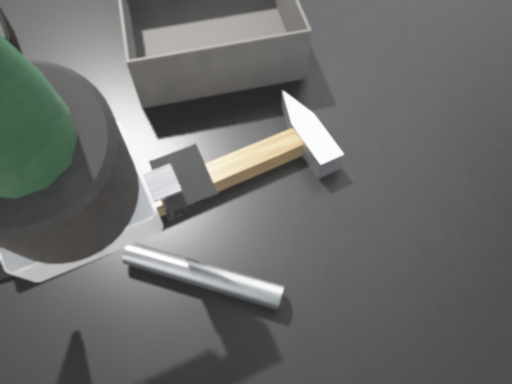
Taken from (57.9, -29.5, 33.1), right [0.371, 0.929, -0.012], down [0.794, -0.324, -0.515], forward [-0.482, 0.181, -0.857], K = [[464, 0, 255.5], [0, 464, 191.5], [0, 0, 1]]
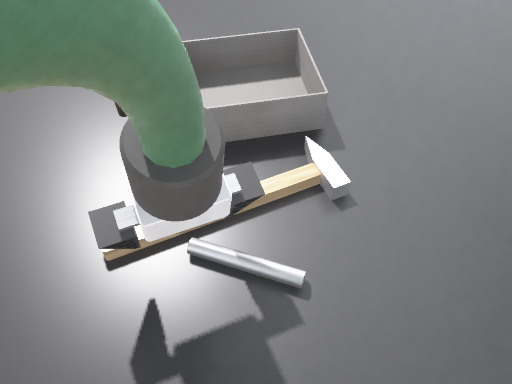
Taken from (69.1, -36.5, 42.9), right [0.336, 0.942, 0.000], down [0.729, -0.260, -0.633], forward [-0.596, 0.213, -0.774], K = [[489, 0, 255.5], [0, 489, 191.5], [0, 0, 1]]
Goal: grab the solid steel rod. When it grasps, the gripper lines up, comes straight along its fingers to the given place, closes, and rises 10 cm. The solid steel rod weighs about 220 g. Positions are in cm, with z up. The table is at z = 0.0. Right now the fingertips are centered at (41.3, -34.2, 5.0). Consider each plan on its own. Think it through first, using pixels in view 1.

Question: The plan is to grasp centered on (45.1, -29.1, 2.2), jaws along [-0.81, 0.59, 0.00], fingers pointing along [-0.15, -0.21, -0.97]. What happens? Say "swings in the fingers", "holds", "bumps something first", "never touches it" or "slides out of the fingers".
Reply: Open fingertips: (180, 328) and (216, 219)
Their height above the table: 2.2 cm
Way in: clear.
Between the pads: nothing. They close 0.3 cm short of it.
Answer: never touches it

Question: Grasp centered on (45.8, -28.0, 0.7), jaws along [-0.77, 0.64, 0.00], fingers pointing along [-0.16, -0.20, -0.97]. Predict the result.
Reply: Open fingertips: (198, 336) and (237, 232)
Their height above the table: 0.7 cm
Way in: clear.
The fingers overlap it by 1.3 cm from their tips.
Width at the pads: 1.7 cm
Once gripped, the pads press on it head-on.
Weight: about 220 g
Center of mass: (202, 274)
The pads can hold that.
Answer: It's held firmly, and lifts cleanly.

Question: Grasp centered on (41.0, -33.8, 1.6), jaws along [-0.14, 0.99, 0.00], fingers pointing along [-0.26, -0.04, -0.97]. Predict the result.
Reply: Open fingertips: (69, 273) and (174, 221)
Their height above the table: 1.6 cm
Way in: clear.
The fingers overlap it by 0.3 cm from their tips.
They meet a corner or a slope.
That's too steep for friction to hold.
Answer: It slips out of the fingers as they lift.

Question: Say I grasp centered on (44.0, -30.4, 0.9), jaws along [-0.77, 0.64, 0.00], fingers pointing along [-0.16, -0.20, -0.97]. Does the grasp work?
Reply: Open fingertips: (157, 323) and (200, 222)
Their height above the table: 0.9 cm
Way in: clear.
The fingers overlap it by 1.1 cm from their tips.
Width at the pads: 1.7 cm
Once gripped, the pads press on it head-on.
Weight: about 220 g
Center of mass: (202, 274)
The pads can hold that.
Answer: Yes.
